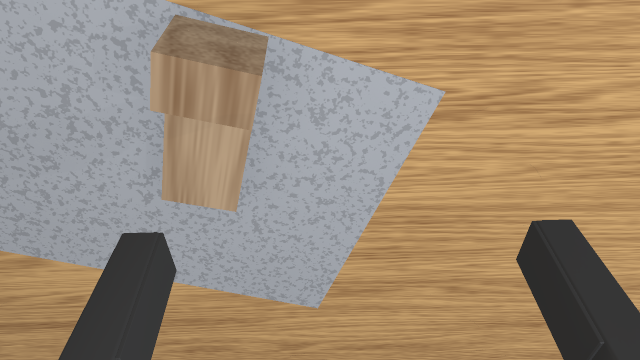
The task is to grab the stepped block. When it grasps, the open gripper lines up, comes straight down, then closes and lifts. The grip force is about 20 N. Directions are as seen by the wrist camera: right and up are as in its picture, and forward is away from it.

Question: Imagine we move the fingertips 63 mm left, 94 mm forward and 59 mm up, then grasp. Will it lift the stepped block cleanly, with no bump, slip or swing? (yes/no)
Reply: yes
